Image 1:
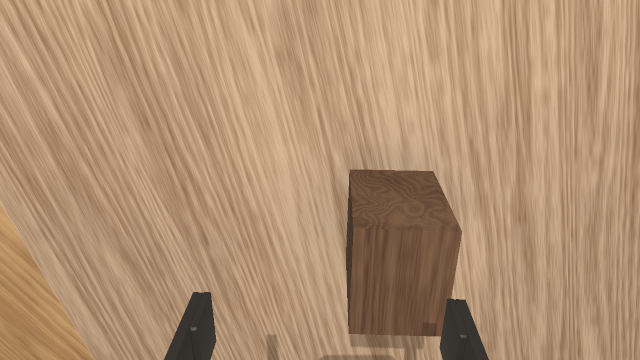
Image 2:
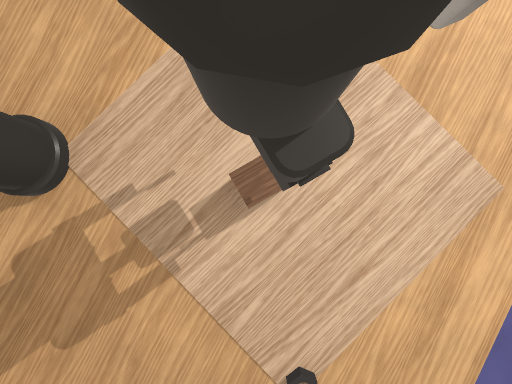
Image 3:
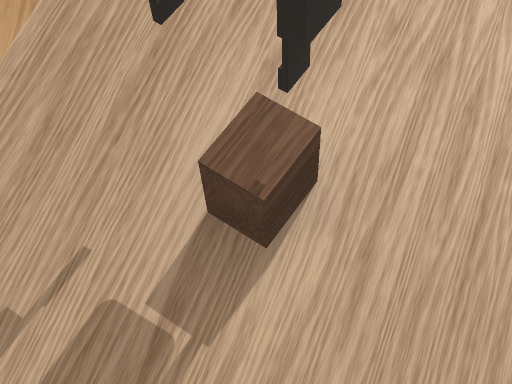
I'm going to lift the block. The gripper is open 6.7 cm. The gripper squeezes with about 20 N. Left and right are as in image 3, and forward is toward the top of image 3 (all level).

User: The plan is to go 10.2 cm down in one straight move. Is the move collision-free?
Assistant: No
